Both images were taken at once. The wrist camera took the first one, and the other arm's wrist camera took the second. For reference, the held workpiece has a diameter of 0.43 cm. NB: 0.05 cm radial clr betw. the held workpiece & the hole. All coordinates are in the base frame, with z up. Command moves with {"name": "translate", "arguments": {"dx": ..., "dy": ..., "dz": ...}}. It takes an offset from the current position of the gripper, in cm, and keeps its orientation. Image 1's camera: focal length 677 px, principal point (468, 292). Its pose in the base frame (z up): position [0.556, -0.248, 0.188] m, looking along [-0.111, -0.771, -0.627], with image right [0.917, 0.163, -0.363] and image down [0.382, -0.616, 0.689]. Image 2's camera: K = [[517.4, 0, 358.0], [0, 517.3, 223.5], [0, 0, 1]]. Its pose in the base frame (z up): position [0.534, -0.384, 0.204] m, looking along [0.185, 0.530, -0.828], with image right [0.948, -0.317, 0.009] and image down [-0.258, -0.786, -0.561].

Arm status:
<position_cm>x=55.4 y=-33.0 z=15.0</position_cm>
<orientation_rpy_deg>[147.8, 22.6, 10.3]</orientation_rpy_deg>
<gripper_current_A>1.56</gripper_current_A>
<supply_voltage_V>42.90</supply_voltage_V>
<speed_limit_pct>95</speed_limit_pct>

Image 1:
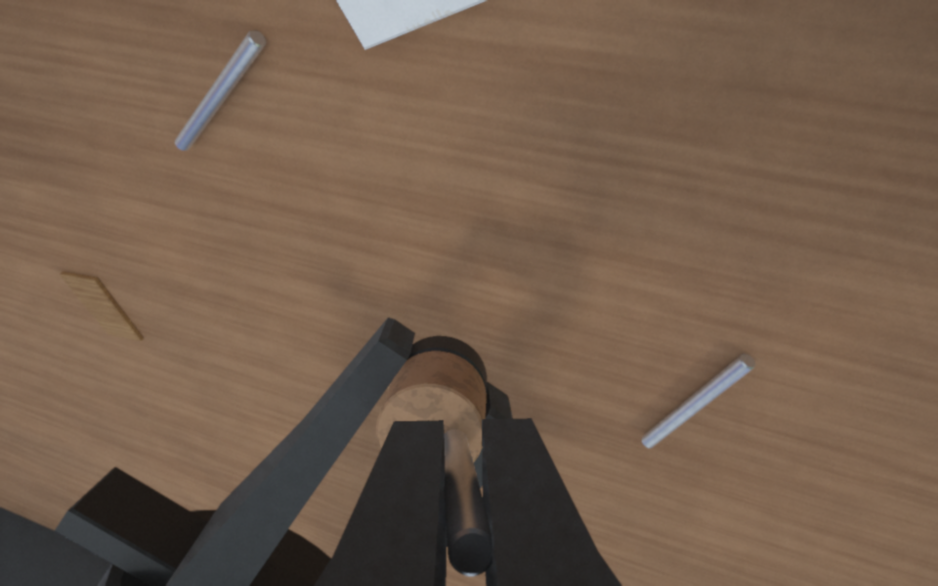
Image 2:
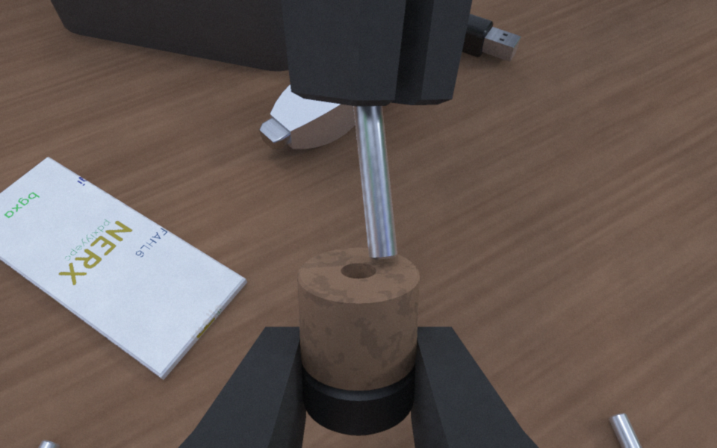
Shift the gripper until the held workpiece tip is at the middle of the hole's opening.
{"name": "translate", "arguments": {"dx": -0.4, "dy": -0.1, "dz": 0.0}}
